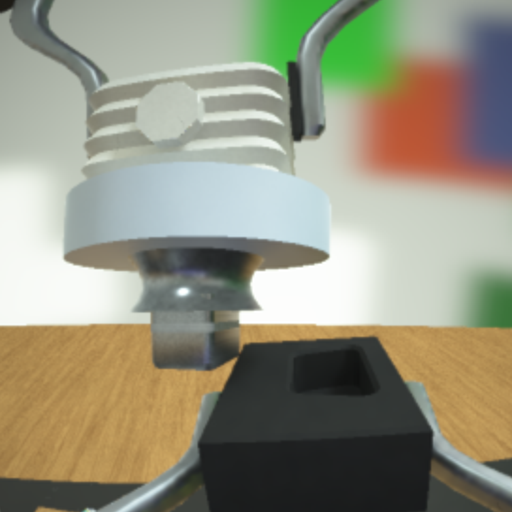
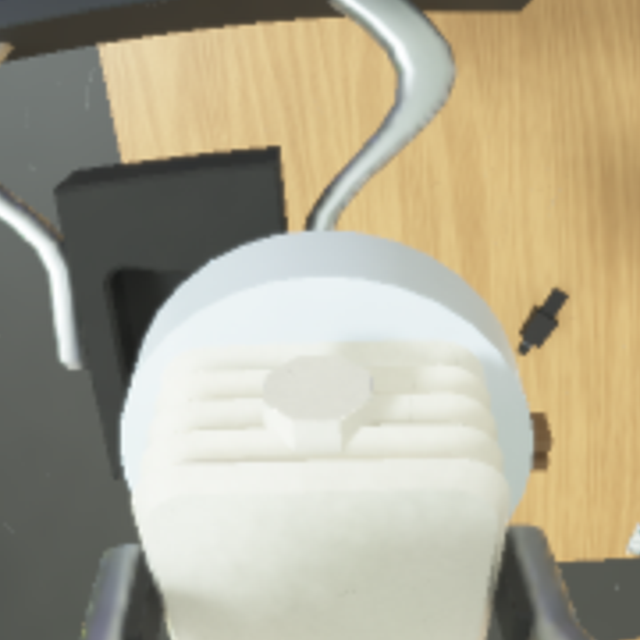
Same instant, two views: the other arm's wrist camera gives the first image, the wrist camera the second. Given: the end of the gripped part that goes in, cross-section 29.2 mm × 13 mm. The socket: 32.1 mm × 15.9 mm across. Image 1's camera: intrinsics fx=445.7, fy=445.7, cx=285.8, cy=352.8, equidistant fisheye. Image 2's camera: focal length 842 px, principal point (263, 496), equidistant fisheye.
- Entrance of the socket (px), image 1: (329, 367)
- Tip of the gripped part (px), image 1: (199, 361)
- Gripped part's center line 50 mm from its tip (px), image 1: (201, 130)
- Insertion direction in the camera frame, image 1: [0.07, 0.96, 0.28]
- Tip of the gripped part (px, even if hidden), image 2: (327, 330)
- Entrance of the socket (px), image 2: (168, 356)
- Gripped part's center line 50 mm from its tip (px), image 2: (325, 574)
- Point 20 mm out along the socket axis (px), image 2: (151, 411)
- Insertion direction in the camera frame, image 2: [0.03, -0.55, 0.83]
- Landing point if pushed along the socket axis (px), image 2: (326, 322)
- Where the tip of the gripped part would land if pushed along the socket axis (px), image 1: (201, 379)
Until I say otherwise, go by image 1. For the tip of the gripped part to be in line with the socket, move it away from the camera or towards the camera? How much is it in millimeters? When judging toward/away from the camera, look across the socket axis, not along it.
Away, 0.7 mm
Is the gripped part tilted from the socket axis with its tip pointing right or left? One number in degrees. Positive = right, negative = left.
-4
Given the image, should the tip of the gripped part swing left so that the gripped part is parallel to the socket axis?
No
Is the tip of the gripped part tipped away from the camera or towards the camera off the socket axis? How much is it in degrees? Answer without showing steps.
Towards, 11°
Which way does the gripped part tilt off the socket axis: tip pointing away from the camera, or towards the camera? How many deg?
Towards, 11°
